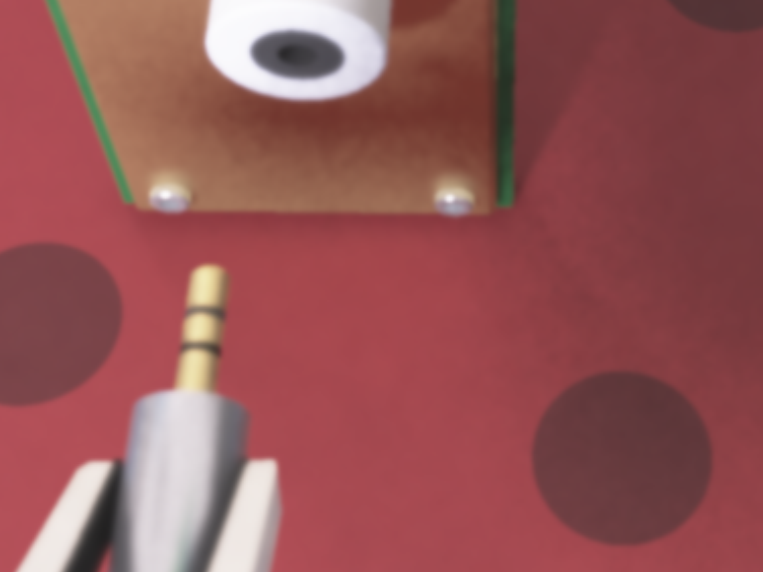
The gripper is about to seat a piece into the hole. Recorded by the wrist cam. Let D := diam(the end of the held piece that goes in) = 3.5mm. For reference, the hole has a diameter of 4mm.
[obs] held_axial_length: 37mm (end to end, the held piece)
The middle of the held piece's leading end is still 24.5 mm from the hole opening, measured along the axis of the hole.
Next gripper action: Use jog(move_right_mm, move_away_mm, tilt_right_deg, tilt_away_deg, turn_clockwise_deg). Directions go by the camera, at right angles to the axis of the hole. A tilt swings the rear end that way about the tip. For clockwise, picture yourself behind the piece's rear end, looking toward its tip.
jog(5.8, 0.3, 1, 3, 0)

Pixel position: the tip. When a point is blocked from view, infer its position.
(211, 272)

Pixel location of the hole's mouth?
(297, 55)

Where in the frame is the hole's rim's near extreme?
(298, 44)

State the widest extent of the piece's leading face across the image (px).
27 px

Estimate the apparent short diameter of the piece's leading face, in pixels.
12 px

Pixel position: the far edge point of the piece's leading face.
(211, 278)

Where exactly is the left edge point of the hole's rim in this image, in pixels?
(277, 52)

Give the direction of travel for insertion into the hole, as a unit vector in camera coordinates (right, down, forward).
[-0.02, -0.85, 0.53]

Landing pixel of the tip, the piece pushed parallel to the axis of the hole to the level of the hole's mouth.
(238, 47)
